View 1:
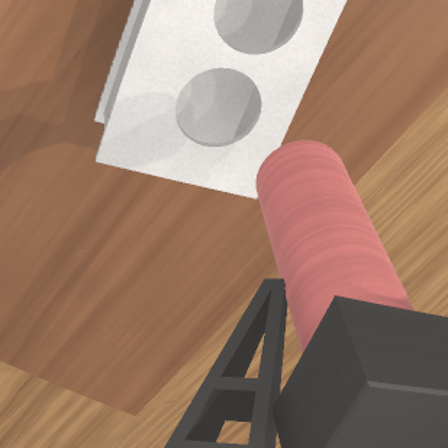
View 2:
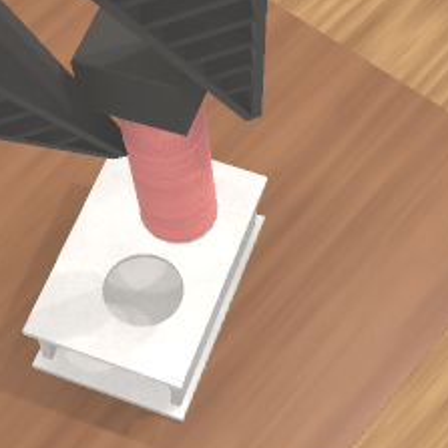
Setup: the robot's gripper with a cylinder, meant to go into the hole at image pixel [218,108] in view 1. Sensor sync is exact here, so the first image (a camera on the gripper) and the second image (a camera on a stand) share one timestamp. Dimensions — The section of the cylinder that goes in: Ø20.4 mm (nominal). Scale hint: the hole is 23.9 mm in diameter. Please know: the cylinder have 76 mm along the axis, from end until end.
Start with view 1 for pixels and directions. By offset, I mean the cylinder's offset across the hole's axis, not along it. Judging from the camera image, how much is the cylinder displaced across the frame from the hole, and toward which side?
11 mm toward the right
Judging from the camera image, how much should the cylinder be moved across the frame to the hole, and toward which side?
11 mm toward the left
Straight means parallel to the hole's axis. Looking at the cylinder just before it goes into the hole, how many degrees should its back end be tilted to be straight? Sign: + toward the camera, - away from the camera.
-2°
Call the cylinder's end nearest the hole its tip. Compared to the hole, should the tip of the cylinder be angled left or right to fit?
Left.
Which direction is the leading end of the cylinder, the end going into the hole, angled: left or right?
right
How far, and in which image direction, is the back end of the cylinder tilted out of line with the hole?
4° to the left
